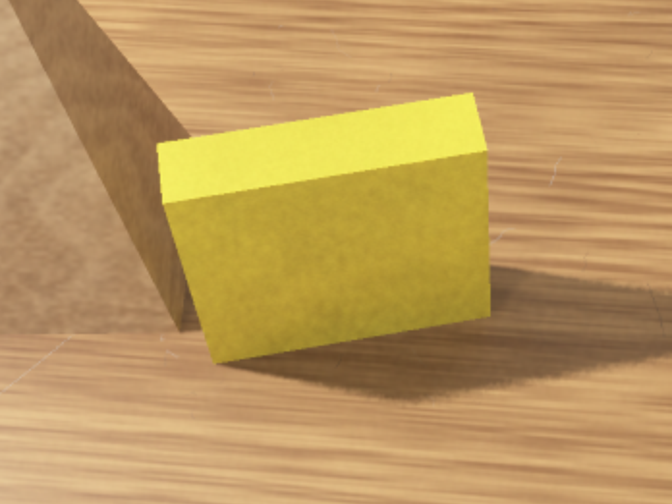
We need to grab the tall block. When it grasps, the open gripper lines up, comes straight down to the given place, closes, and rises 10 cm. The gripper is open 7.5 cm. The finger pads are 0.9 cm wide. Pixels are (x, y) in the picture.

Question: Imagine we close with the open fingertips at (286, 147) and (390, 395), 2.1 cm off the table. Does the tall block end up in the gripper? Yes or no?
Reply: Yes
